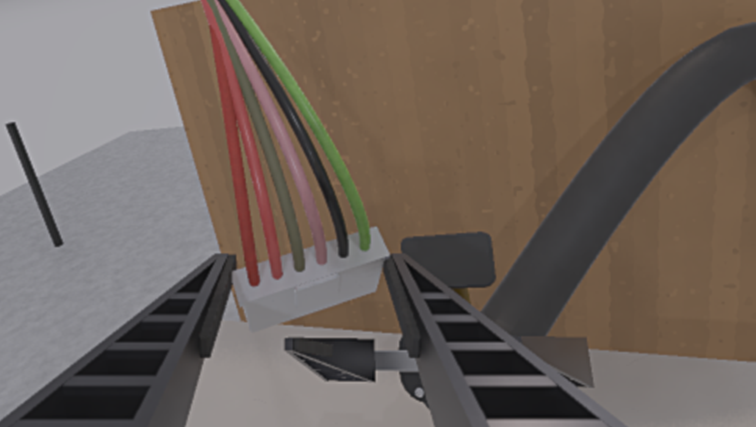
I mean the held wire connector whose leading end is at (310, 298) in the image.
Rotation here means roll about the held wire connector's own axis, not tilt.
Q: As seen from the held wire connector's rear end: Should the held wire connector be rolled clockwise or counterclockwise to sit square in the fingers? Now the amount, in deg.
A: clockwise, 19°
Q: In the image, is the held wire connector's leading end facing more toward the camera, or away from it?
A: away
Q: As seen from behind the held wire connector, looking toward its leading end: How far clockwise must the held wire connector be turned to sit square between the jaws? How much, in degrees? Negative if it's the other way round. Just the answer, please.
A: 19
